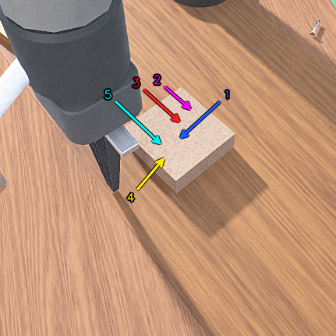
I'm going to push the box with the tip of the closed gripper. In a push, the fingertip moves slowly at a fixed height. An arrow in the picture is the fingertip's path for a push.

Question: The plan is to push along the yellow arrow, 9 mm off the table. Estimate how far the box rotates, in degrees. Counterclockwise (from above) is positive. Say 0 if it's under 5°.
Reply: 0
